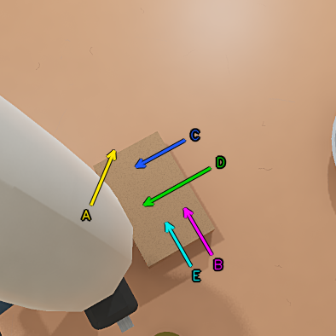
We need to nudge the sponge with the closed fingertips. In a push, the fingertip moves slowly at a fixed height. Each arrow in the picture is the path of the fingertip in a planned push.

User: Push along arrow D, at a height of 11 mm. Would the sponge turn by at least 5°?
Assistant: No
